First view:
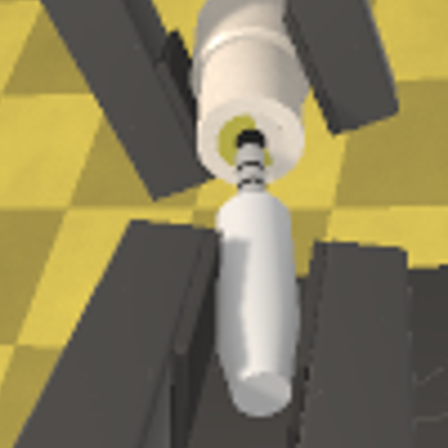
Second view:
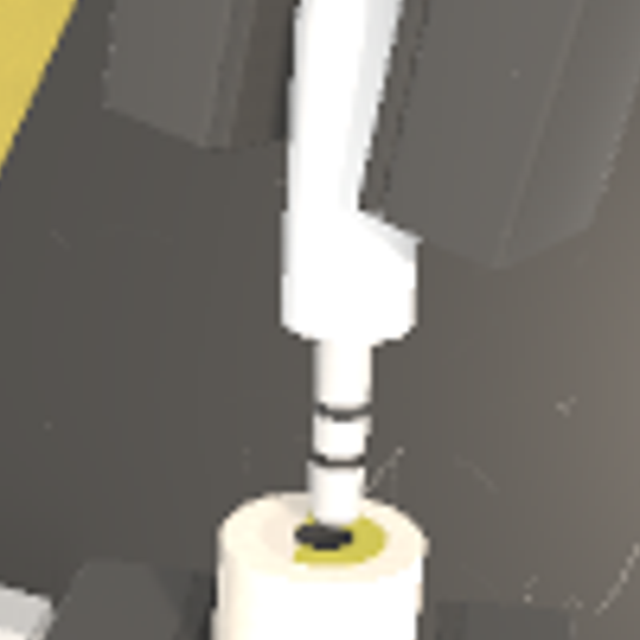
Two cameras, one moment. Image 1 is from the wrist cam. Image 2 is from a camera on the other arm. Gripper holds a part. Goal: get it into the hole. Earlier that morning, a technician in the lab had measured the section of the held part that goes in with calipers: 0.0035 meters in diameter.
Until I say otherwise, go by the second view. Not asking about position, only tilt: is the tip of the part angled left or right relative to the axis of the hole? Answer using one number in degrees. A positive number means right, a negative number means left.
2
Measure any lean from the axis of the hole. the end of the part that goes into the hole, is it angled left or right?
right
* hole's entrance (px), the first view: (250, 142)
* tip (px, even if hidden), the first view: (249, 153)
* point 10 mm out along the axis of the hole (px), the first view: (250, 188)
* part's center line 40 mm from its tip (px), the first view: (262, 392)
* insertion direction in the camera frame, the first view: [-0.12, -0.44, 0.89]
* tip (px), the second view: (334, 518)
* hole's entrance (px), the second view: (323, 536)
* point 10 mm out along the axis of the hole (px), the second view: (336, 397)
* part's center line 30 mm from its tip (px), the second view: (361, 76)
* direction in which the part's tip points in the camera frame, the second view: [-0.08, 0.96, 0.27]
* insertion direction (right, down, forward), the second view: [-0.11, 0.95, 0.28]
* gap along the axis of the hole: 0.0009 m
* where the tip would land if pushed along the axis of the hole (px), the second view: (333, 530)
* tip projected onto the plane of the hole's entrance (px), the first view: (249, 149)
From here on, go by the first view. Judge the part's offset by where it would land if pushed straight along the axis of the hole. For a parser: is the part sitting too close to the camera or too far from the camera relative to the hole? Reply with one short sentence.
It is too far from the camera.
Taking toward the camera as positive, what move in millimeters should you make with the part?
1.1 mm
